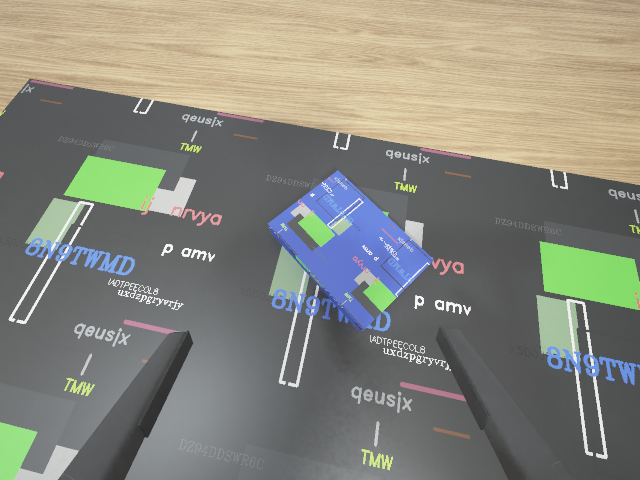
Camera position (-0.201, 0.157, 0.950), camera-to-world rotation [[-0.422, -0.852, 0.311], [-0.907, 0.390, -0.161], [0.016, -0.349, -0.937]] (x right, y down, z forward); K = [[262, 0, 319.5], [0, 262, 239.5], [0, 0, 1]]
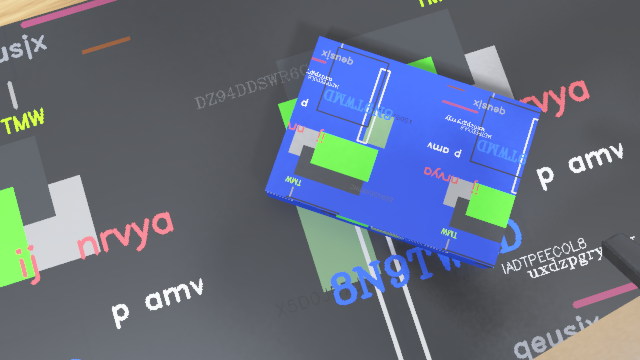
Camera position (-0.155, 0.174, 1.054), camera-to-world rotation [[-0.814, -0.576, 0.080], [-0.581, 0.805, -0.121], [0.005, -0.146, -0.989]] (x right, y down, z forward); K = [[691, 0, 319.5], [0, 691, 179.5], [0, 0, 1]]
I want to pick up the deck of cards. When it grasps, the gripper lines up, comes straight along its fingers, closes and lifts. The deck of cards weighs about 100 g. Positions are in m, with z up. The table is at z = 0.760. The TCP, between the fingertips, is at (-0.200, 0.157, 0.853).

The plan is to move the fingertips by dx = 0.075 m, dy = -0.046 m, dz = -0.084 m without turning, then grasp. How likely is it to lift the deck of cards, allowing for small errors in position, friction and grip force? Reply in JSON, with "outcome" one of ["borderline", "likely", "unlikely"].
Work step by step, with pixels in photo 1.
Open fingertips: (274, 214) and (385, 214)
Their height above the table: 0.009 m
Way in: a finger hits the deck of cards at (391, 227).
Answer: {"outcome": "unlikely"}

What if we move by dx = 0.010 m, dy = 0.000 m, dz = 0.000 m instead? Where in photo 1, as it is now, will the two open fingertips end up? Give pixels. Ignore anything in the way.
(184, 309) and (421, 306)

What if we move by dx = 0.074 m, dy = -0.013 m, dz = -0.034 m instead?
(204, 198) and (356, 197)
